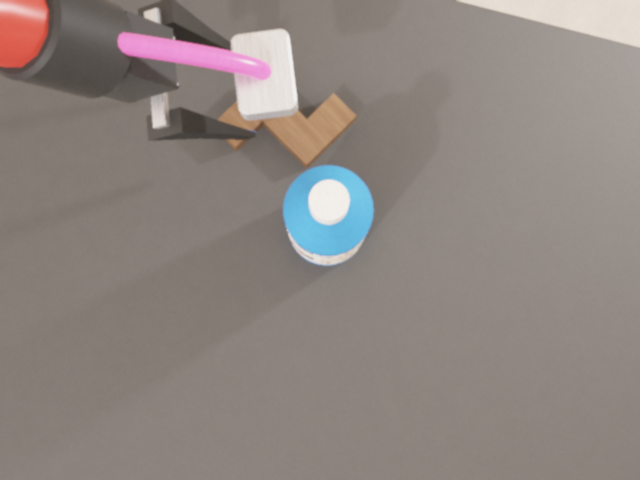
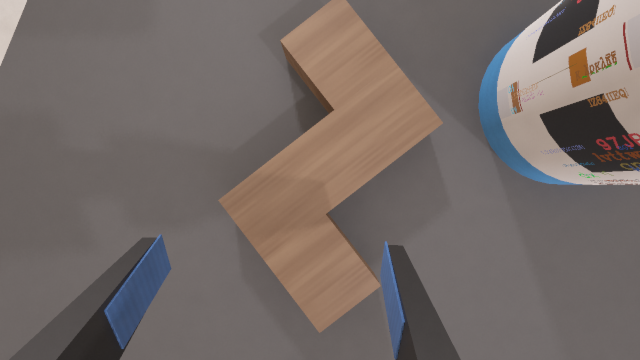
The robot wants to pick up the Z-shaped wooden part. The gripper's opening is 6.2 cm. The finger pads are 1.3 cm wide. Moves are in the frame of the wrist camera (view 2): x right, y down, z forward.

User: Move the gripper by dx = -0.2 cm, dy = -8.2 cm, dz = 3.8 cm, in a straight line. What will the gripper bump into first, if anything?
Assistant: The Z-shaped wooden part
